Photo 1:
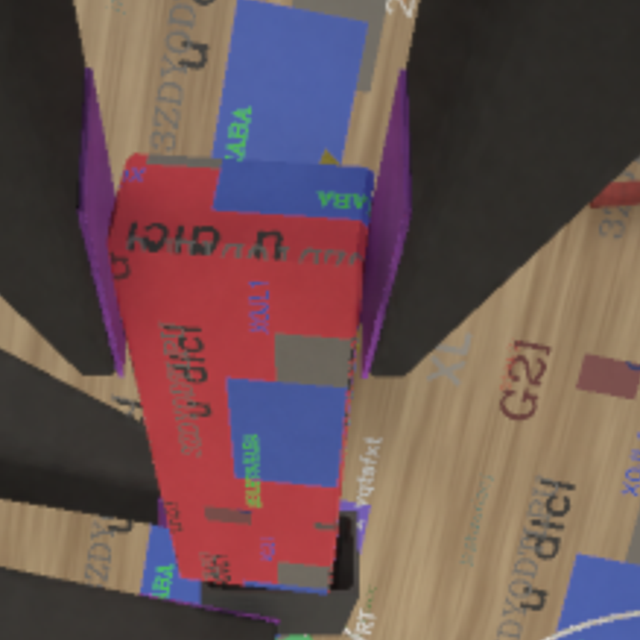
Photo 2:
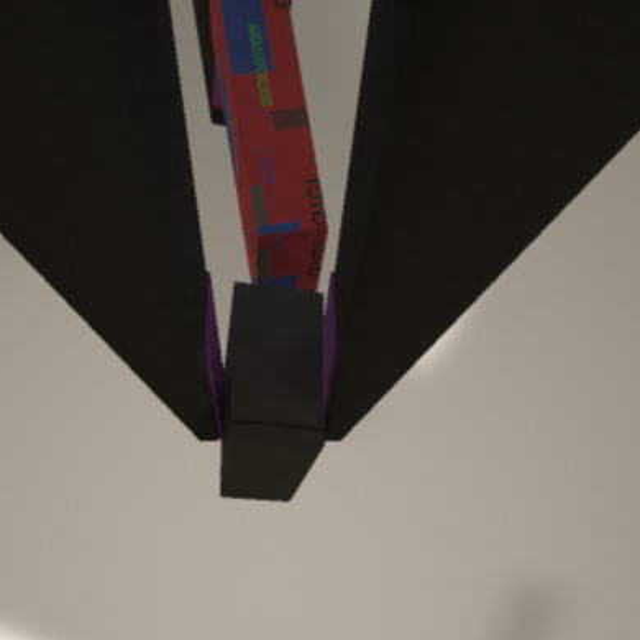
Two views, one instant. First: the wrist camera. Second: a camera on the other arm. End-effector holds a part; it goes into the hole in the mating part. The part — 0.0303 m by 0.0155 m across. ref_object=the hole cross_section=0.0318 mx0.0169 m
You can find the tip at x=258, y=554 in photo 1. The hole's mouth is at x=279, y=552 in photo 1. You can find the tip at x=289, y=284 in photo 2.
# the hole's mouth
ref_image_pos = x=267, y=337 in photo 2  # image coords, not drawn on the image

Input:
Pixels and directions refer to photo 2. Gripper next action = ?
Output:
Swing the part's rear end 10° right and 5° to the far side, pivoting on its tip. Turn it 8° counterclockwise, as seen from its rear end. Shift the part 5.2 mm left and 3.9 mm to the far side. Then guide it straight in.

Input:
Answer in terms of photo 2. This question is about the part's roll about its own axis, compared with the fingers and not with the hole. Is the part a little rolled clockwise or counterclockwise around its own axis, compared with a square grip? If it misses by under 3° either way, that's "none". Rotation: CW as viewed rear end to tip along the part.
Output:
Clockwise
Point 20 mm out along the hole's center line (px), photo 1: x=284, y=517
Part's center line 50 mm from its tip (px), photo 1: x=250, y=391
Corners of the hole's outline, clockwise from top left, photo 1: x=206, y=514, x=352, y=515, x=353, y=590, x=205, y=589
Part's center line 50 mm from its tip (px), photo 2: x=258, y=96
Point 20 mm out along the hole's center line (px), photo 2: x=268, y=265
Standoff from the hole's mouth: 11.3 mm
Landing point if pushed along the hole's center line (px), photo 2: x=289, y=326
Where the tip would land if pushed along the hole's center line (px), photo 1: x=257, y=571
